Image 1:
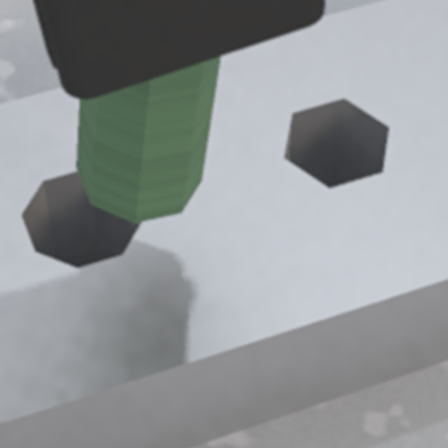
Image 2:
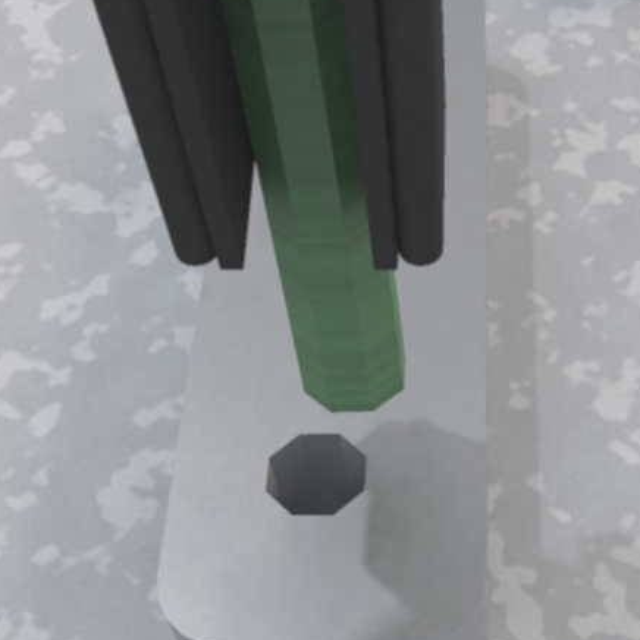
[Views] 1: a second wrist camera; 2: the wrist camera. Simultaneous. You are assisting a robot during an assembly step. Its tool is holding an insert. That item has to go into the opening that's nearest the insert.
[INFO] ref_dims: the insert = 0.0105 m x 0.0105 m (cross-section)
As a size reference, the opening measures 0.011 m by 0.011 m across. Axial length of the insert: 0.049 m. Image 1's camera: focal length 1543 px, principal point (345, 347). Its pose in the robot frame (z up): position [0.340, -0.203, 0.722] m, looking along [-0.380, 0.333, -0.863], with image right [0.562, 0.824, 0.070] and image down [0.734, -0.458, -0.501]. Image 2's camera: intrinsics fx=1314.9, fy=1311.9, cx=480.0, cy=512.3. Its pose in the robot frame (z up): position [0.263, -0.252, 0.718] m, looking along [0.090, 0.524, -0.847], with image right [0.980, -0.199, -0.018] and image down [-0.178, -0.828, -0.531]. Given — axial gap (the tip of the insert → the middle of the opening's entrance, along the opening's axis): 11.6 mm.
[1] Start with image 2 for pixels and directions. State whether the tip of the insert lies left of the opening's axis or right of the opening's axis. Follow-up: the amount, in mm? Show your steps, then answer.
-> Tip at (355, 376), opening at (316, 473)
Gap along the axis ≈ 11.6 mm
Pushed straight in, it lands at (365, 439)
Its miss has a component of 54.6 px right
Scale that way ≈ 8.96 px/mm
Offset = 54.6 / 8.96 = 6.1 mm
Final answer: right, 6.1 mm
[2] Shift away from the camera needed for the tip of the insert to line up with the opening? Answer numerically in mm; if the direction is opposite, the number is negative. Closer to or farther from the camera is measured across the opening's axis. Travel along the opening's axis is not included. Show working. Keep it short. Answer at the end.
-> Image 2: tip at (355, 376), opening at (316, 473)
Image 1: tip at (139, 174), opening at (82, 217)
Let g be the gap along the axis, d the offset away from image 2's camera, and s the offset to the right in image 2
s ≈ 6.1 mm
In image 2 it looks 9.2 mm out along the axis: 0.57 g + 0.82 d - 0.03 s = 9.2
In image 1 it looks 5.5 mm across the axis (right is positive): 0.91 d + 0.4 s = 5.5
Solving: g = 11.6 mm, d = 3.4 mm
Final answer: -3.4
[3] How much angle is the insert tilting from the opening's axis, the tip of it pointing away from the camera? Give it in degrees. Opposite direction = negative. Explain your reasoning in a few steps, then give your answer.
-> If it were straight, the insert would be seen about 39° from end-on
It's seen about 46° from end-on
Its top leans 46 - 39 = 7° farther from the camera, so its tip points closer to the camera
Final answer: -7
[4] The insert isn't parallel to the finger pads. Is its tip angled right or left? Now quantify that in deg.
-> right, 3 degrees
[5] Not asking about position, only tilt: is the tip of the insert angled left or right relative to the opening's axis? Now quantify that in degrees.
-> 0 degrees
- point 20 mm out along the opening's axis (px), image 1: (64, 84)
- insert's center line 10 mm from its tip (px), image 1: (147, 97)
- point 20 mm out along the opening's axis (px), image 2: (291, 360)
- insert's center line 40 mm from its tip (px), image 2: (297, 29)
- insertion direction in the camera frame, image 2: [0.02, 0.53, 0.85]
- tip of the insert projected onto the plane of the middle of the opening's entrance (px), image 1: (144, 246)
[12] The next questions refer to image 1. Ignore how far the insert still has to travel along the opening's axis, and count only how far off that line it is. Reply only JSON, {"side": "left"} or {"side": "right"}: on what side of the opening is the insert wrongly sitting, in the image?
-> {"side": "right"}
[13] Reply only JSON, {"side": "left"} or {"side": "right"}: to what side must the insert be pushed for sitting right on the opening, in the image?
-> {"side": "left"}
